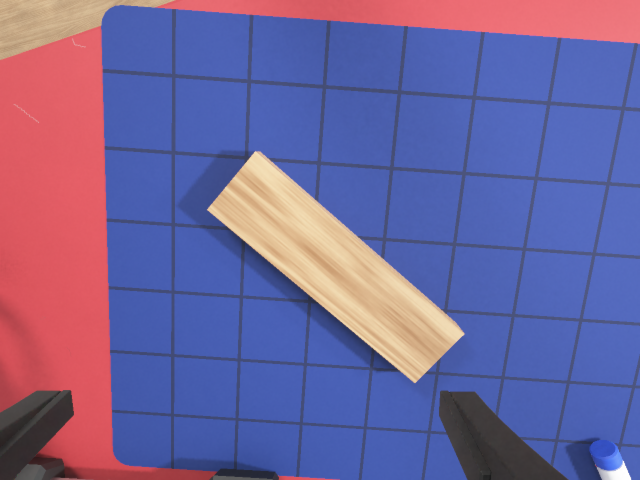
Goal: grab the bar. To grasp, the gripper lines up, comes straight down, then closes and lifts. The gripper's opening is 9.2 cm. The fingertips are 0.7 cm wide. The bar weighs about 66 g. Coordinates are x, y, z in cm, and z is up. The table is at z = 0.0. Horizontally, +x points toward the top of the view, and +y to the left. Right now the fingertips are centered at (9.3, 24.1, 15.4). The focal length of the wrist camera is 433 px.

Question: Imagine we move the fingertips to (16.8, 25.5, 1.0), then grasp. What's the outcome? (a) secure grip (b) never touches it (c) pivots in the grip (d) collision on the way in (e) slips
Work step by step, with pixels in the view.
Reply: Open fingertips: (182, 128) and (351, 127)
Their height above the table: 1.0 cm
Way in: clear.
Between the pads: nothing. They close 0.9 cm to the side of it.
Answer: b
